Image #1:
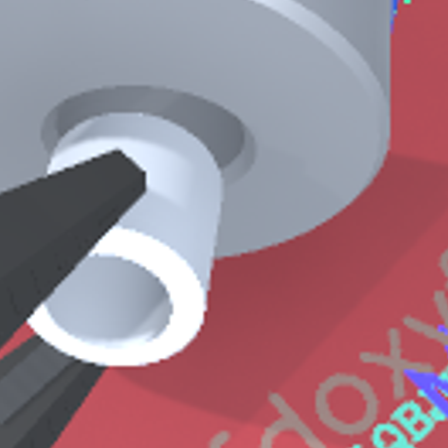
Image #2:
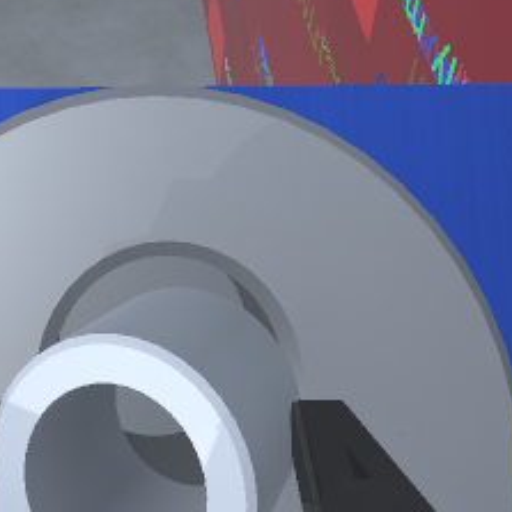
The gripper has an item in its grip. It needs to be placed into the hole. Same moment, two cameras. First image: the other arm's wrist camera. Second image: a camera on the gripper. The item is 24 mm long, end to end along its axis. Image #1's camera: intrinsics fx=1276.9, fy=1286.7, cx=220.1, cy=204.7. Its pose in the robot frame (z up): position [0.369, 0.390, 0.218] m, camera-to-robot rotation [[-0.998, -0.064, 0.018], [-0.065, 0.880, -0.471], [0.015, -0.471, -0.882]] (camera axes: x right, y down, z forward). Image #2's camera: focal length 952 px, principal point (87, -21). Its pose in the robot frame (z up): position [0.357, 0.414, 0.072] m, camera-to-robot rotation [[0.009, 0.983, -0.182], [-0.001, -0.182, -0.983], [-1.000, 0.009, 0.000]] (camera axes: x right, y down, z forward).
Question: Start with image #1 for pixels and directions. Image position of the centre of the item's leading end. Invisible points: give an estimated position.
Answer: (135, 183)
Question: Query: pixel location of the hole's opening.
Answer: (149, 145)
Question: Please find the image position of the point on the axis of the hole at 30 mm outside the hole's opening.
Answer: (127, 346)
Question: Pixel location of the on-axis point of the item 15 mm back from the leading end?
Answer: (118, 256)
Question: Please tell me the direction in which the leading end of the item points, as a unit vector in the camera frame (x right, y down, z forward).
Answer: [0.10, -0.64, 0.76]
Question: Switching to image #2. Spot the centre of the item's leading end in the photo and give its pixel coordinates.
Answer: (187, 404)
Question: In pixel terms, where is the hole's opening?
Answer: (169, 378)
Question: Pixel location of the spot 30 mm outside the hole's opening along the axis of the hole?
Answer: (200, 463)
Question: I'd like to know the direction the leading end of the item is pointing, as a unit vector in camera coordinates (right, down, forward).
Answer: [0.37, 0.12, 0.92]
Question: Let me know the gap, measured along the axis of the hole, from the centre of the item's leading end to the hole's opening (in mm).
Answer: 5
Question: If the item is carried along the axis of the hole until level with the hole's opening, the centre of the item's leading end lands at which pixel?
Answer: (182, 391)
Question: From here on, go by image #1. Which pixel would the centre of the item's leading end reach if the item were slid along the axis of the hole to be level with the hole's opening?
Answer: (139, 150)
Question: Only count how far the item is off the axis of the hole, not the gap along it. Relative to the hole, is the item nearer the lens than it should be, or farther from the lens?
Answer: Farther
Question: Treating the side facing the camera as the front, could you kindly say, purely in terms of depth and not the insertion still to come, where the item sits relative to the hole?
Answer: Behind it
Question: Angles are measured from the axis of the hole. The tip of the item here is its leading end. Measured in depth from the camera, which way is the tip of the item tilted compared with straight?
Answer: Away from the camera
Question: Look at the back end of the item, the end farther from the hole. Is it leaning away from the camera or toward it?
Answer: Toward it
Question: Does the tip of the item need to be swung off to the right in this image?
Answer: No.
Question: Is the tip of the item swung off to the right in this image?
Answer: Yes.
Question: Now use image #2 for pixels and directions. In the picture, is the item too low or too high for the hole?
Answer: It's too low in the picture.
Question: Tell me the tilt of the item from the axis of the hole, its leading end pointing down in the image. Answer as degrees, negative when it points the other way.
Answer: -3
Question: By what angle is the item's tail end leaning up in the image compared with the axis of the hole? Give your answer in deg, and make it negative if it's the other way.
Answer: -3
